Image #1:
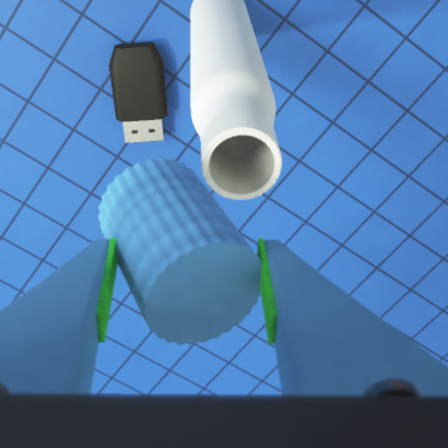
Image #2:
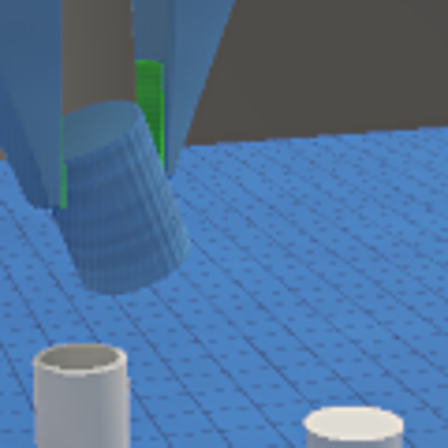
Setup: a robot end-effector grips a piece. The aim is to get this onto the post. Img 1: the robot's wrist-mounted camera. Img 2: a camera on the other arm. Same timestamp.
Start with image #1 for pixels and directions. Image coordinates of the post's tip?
(241, 165)

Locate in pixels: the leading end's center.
(151, 206)

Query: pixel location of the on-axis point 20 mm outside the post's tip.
(250, 218)

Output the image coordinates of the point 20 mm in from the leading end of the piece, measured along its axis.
(193, 275)

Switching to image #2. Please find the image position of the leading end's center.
(136, 262)

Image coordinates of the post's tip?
(79, 357)

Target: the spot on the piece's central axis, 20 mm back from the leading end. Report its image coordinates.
(94, 157)

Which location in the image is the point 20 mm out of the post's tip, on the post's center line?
(75, 235)

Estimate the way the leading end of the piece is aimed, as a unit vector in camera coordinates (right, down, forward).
[0.35, 0.80, 0.49]

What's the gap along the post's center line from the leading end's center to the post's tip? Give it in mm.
11.6 mm

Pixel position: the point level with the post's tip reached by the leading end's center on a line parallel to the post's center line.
(137, 329)

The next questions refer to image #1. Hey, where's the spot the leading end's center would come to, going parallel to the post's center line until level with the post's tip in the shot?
(154, 176)

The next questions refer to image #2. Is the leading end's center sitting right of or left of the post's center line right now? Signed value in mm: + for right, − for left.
9.5

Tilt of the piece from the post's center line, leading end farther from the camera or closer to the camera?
Farther

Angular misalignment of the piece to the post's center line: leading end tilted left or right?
Right

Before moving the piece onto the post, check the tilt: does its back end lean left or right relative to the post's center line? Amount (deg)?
Left, 18.3°

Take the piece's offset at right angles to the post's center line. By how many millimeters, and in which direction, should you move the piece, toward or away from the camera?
13.6 mm toward the camera
